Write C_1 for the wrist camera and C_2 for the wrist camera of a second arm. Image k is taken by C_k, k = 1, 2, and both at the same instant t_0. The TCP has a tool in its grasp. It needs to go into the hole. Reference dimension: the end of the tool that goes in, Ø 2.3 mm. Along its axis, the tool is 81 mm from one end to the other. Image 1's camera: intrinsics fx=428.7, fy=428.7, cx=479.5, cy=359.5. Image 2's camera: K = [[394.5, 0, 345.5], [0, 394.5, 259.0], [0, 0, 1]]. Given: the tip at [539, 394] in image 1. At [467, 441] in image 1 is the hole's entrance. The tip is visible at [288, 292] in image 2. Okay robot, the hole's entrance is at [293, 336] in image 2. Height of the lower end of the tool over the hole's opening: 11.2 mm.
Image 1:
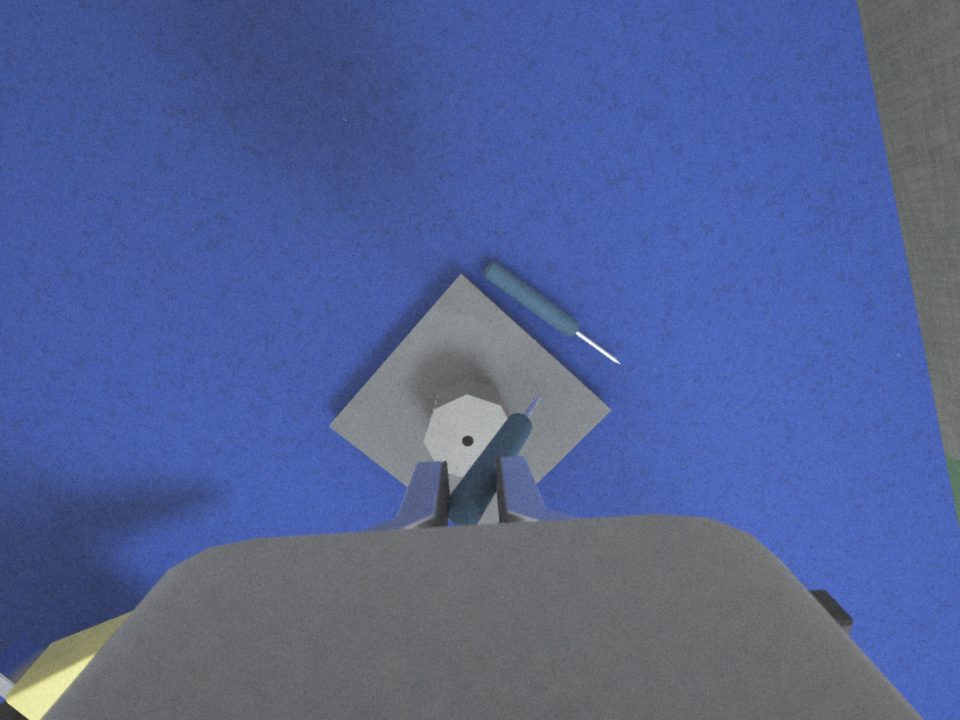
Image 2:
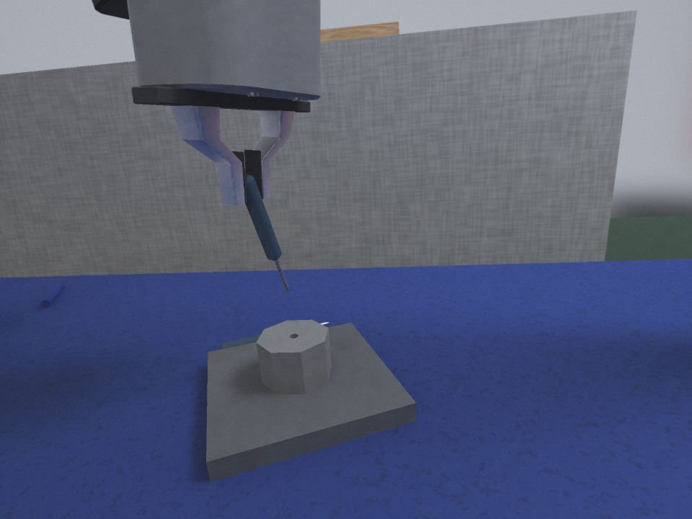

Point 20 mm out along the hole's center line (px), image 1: [467, 462]
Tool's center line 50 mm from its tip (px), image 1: [500, 453]
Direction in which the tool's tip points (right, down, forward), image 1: [0.35, -0.27, 0.90]
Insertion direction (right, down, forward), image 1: [-0.01, -0.23, 0.97]
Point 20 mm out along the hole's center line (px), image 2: [290, 302]
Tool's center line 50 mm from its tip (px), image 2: [263, 226]
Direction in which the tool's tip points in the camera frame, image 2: [0.19, 0.78, 0.60]
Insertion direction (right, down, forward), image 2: [0.07, 0.96, 0.29]
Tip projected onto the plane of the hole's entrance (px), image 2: [290, 308]
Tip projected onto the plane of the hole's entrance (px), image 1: [535, 386]

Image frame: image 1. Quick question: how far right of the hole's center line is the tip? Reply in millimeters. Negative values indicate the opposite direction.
32.7

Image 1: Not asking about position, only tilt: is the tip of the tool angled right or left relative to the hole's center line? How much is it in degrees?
Right, 22°

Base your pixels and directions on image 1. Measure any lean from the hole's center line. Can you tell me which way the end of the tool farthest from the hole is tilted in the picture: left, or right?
Left

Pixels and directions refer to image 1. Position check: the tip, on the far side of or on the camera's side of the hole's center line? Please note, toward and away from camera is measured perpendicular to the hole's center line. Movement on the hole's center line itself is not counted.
Camera's side

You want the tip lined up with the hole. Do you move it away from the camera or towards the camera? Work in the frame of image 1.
Away

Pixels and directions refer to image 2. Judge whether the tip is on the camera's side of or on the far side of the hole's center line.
Far side

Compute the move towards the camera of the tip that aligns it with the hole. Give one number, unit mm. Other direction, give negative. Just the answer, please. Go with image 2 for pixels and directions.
37.9

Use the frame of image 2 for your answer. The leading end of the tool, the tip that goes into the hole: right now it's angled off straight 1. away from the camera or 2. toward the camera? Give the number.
1
